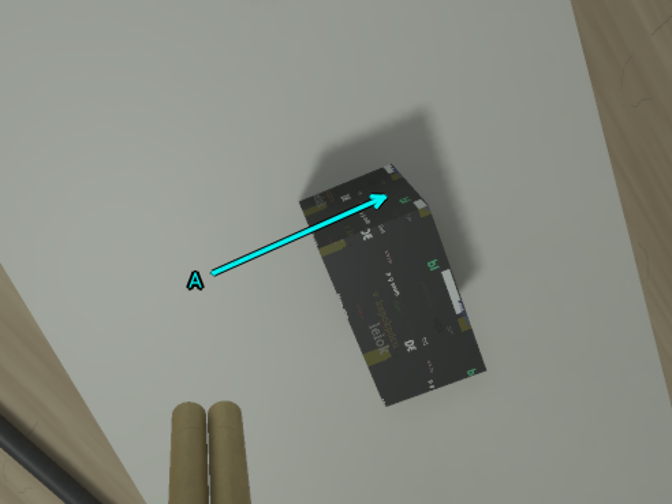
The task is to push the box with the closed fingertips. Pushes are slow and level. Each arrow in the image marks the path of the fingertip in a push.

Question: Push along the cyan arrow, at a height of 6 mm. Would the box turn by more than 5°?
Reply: Yes
